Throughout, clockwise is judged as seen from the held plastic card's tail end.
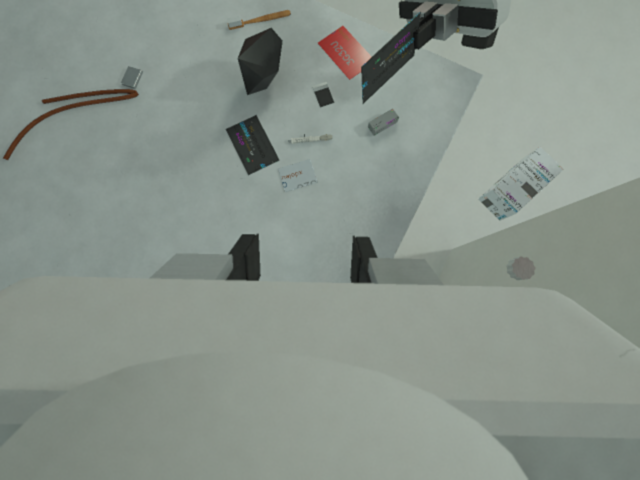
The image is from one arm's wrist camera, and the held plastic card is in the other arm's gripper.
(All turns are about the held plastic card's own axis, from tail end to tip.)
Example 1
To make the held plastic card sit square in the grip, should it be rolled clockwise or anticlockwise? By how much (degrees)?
18° clockwise
